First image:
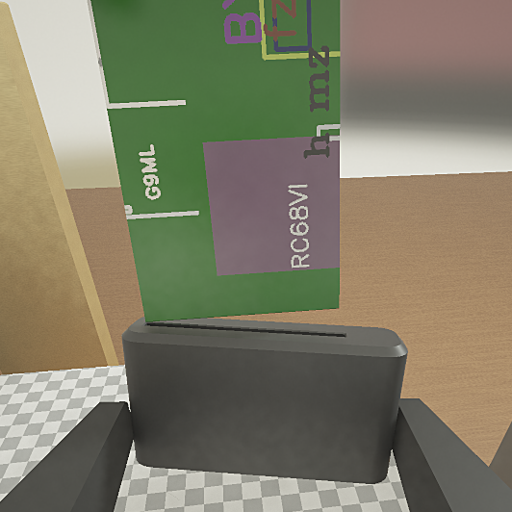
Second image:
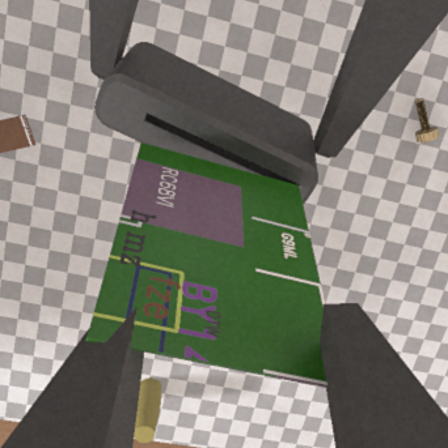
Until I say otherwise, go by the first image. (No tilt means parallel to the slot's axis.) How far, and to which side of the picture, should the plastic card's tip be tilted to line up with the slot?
5° to the left
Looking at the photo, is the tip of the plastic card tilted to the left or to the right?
To the right.
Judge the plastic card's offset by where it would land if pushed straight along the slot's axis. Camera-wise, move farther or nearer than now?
Nearer
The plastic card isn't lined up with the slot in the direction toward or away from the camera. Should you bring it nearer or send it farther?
Nearer
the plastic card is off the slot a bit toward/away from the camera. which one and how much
away, 3 mm
